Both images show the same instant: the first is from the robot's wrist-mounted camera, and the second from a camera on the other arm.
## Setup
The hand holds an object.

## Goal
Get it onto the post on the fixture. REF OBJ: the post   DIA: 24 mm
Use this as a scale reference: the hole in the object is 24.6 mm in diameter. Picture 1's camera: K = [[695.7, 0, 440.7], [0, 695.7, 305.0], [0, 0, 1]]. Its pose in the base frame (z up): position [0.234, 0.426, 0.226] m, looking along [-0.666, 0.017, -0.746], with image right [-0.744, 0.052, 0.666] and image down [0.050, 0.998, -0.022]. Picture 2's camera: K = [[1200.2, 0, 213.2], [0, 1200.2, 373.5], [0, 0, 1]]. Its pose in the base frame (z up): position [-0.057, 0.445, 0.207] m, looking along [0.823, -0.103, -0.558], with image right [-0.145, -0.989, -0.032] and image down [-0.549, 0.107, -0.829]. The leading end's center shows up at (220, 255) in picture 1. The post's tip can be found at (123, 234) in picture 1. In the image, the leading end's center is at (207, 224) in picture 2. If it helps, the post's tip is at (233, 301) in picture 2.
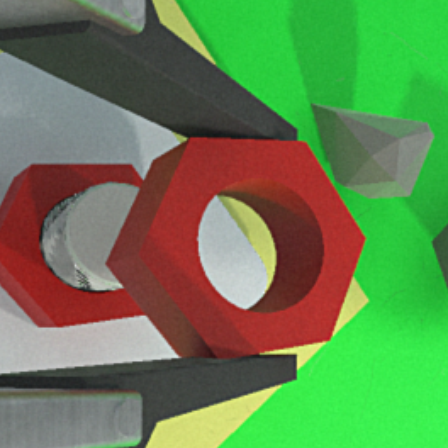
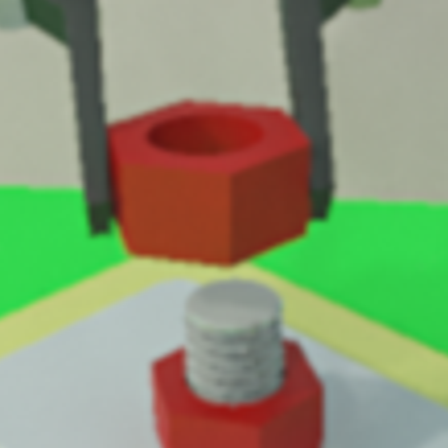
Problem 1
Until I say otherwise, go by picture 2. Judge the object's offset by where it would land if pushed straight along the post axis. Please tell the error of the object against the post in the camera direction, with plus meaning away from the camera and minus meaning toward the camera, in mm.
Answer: -11.3 mm

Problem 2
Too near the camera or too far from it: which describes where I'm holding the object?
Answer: Too near the camera.

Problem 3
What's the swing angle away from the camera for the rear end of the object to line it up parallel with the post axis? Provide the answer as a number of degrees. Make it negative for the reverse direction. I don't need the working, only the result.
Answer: -2.1

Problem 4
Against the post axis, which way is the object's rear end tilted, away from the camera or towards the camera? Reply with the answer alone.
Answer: Away

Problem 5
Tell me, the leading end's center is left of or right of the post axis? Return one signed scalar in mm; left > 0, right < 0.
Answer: 5.1

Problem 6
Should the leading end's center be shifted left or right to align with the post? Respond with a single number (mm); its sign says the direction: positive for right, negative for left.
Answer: 5.1
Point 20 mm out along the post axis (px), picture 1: (156, 224)
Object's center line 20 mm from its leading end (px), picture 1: (263, 245)
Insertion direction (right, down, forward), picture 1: [-0.67, 0.02, 0.75]
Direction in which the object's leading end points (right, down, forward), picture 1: [-0.64, 0.03, 0.77]
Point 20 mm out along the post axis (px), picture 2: (231, 224)
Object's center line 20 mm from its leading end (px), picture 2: (205, 135)
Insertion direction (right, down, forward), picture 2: [0.03, 0.83, 0.56]
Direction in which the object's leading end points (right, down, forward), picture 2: [0.03, 0.85, 0.53]
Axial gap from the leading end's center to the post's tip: 25.8 mm
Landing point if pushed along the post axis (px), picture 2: (211, 327)
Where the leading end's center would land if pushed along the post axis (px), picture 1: (172, 263)

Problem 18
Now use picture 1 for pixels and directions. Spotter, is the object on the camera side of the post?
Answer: No

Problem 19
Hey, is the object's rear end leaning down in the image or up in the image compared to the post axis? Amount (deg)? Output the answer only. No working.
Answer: Up, 1.1°
